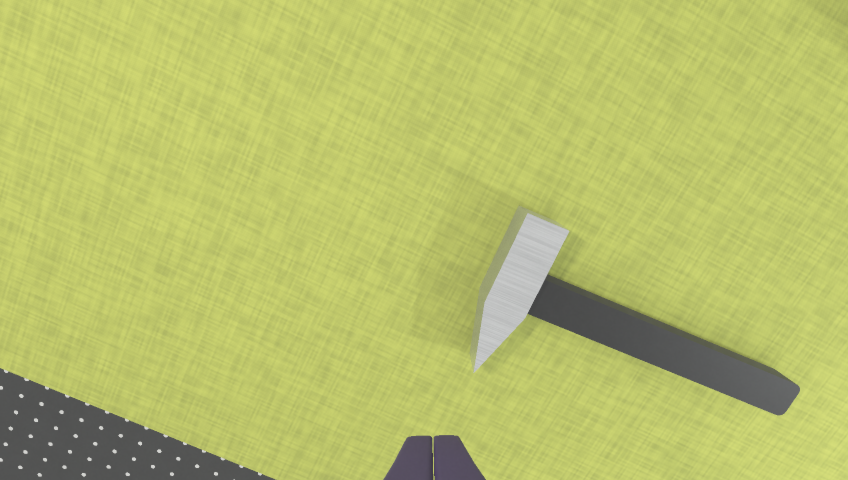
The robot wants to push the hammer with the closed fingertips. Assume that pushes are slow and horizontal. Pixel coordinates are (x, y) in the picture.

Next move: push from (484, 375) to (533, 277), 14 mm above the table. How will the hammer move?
It slides along with almost no turn.
